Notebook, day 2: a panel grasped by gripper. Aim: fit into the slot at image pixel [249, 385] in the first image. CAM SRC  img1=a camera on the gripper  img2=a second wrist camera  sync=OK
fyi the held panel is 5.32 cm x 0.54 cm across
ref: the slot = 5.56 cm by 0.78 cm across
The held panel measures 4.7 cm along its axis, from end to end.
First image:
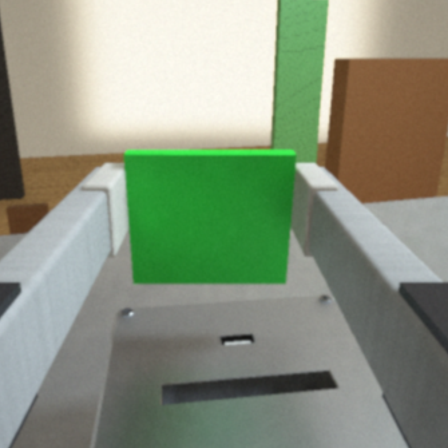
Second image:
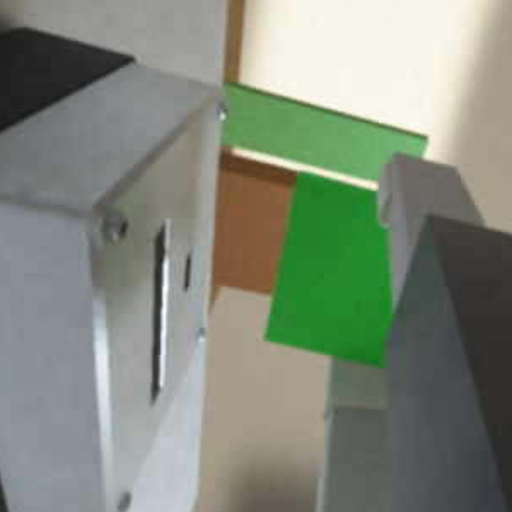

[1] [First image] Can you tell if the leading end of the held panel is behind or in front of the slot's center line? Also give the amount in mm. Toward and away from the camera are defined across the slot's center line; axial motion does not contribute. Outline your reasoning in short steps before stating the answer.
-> The first image: leading end at (209,279), slot at (249,385)
The second image: leading end at (280,260), slot at (159,322)
Let g be the gap along the axis, d the offset away from the first image's camera, and s the offset to the right in the first image
s ≈ -14.0 mm
In the first image it looks 32.0 mm out along the axis: 0.72 g + 0.69 d + 0.05 s = 32.0
In the second image it looks 26.4 mm out along the axis: 0.97 g + 0.19 d + 0.13 s = 26.4
Solving: g = 24.9 mm, d = 21.4 mm
Answer: behind, 21.4 mm

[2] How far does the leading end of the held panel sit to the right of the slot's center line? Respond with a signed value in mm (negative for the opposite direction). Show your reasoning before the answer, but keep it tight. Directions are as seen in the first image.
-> Leading end at (209,279), slot at (249,385)
Gap along the axis ≈ 24.7 mm
Pushed straight in, it lands at (209,338)
Its miss has a component of 40.7 px to the left
Scale that way ≈ 2.9 px/mm
Offset = 40.7 / 2.9 = 14.0 mm
Answer: -14.0

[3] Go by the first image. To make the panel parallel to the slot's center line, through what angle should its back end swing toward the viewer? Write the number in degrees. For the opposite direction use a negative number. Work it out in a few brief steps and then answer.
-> Leading end at (209,279)
30 mm back along its center line: (209,202)
If it were straight, that would be at (209,200)
The difference has a component of 1.8 px toward the viewer
At about 1.05 px/mm, that's 1.8 / 1.05 = 1.7 mm
Its back end leans asin(1.7 / 30) = 3° that way, so its leading end points away from the viewer
Answer: -3

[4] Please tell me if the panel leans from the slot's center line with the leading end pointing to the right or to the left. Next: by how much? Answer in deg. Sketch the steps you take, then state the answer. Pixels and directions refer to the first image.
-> Leading end at (209,279)
30 mm back along its center line: (209,202)
If it were straight, that would be at (209,200)
The difference has a component of 0.6 px to the right
At about 3.02 px/mm, that's 0.6 / 3.02 = 0.2 mm
Its back end leans asin(0.2 / 30) = 0° that way
Answer: 0°

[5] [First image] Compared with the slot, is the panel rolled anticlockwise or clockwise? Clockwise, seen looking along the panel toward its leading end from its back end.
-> clockwise

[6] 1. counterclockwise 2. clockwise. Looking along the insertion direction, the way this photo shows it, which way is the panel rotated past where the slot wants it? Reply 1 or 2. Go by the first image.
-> 2
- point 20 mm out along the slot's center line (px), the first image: (251,332)
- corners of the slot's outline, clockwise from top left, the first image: (161,384), (328,369), (338,387), (161,404)
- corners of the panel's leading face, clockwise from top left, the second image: (300,169), (267,330), (263,340), (296,174)
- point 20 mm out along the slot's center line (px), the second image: (240,338)
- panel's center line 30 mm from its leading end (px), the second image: (382,286)
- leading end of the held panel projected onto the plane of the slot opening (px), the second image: (191,240)
